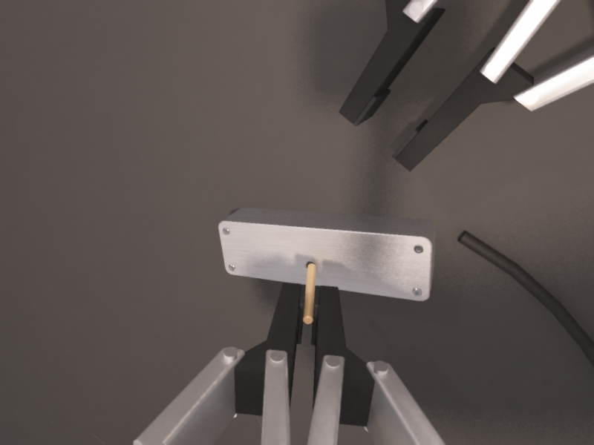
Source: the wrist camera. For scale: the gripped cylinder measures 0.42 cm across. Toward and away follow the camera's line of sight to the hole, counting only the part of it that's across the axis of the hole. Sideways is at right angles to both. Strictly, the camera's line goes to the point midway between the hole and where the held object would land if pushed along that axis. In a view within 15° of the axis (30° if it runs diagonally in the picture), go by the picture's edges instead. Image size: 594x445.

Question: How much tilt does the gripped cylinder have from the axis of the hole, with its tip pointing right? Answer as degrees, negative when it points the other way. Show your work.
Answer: Tip at [311, 266]
30 mm back along its center line: [309, 302]
If it were straight, that would be at [288, 298]
The difference has a component of 18.9 px right
At about 2.29 px/mm, that's 18.9 / 2.29 = 8.3 mm
Its back end leans asin(8.3 / 30) = 16° that way, so its tip points left
=> -16
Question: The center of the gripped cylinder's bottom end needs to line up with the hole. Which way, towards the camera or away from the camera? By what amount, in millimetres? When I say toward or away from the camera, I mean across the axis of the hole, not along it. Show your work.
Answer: Tip at [311, 266], hole at [310, 266]
Gap along the axis ≈ 0.6 mm
Pushed straight in, it lands at [312, 265]
Its miss has a component of 1.5 px towards the camera
Scale that way ≈ 1.6 px/mm
Offset = 1.5 / 1.6 = 0.9 mm
=> 0.9 mm away
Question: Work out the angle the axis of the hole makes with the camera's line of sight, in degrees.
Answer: 36
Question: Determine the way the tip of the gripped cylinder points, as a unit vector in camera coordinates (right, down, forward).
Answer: [0.08, -0.42, 0.91]
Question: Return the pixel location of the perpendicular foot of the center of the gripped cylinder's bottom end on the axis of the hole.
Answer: [310, 267]
